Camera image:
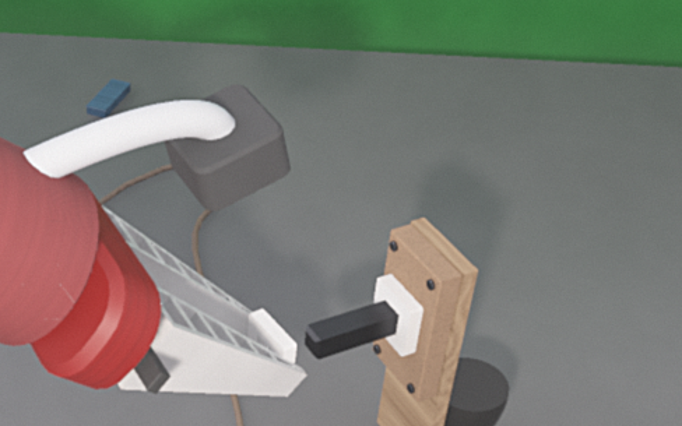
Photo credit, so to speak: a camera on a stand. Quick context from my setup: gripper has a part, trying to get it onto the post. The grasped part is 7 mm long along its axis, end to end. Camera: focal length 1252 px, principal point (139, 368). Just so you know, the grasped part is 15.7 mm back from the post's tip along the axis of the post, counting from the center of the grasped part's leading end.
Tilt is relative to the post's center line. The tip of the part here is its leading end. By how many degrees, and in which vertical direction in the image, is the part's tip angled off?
4° up
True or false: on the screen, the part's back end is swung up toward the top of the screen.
False
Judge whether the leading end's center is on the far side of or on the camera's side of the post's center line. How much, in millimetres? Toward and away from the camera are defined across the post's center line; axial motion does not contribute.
far side, 2.3 mm
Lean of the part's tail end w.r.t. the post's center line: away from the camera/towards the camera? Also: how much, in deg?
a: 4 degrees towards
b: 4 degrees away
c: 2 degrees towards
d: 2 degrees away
a
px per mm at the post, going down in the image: 2.1
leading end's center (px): (276, 348)
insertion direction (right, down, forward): [0.91, -0.29, 0.29]
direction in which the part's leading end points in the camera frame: [0.87, -0.34, 0.35]
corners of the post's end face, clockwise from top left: (305, 330), (315, 342), (313, 355), (304, 344)
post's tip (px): (309, 343)
